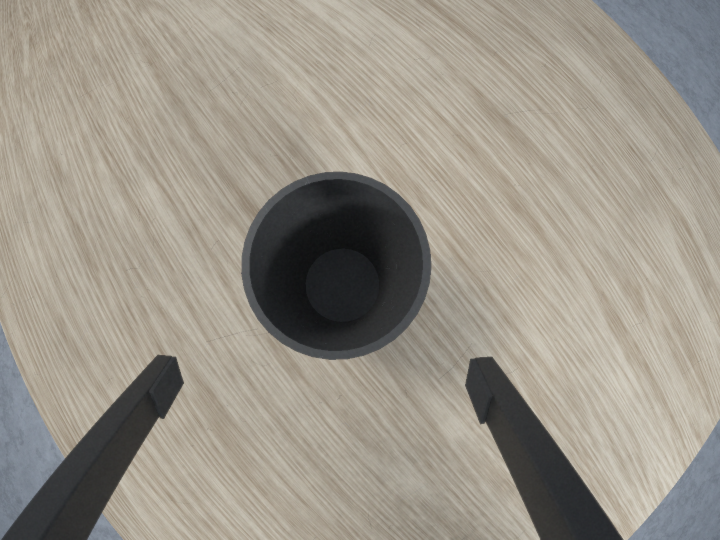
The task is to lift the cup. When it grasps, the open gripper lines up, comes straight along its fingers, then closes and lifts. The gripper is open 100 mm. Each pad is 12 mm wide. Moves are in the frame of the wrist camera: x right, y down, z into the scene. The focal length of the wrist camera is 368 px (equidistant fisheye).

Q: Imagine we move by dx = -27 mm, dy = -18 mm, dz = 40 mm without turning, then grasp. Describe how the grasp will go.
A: A finger hits the cup on the way in.
